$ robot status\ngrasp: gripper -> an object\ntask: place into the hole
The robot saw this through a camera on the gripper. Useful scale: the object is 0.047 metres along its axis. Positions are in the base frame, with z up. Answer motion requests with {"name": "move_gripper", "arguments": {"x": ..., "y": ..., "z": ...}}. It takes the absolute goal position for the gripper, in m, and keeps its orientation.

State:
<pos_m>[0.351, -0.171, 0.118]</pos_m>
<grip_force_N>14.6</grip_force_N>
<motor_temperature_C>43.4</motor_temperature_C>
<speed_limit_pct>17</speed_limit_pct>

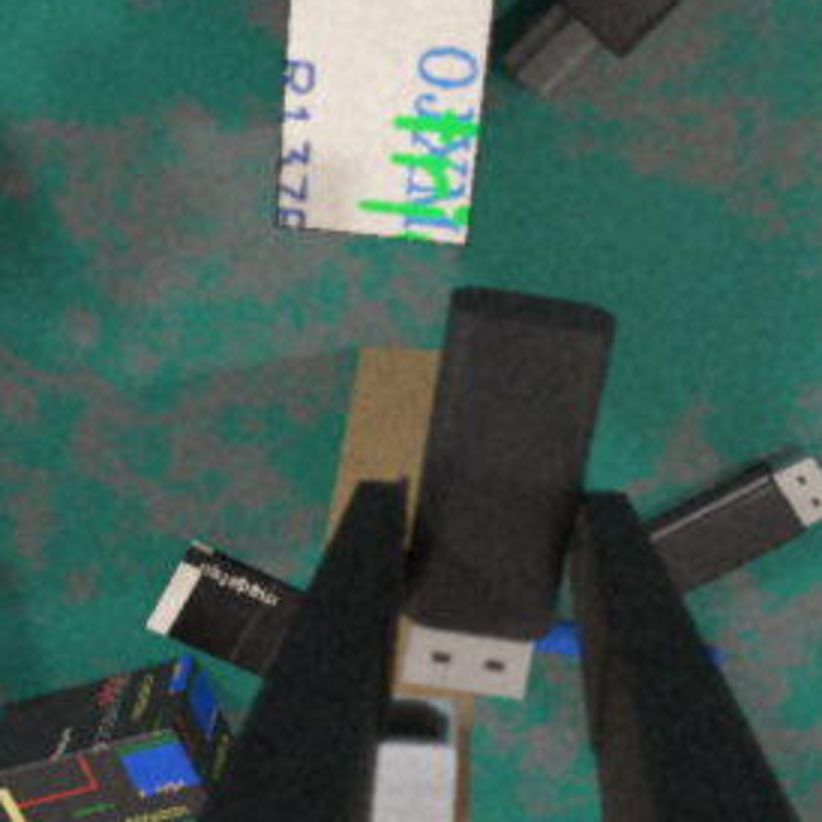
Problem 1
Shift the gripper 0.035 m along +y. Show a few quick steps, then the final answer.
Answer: Now at [0.351, -0.171, 0.118]
Move by [0.000, 0.035, 0.000]
x: 0.351 + 0.000 = 0.351
y: -0.171 + 0.035 = -0.136
z: 0.118 + 0.000 = 0.118
=> {"name": "move_gripper", "arguments": {"x": 0.351, "y": -0.136, "z": 0.118}}
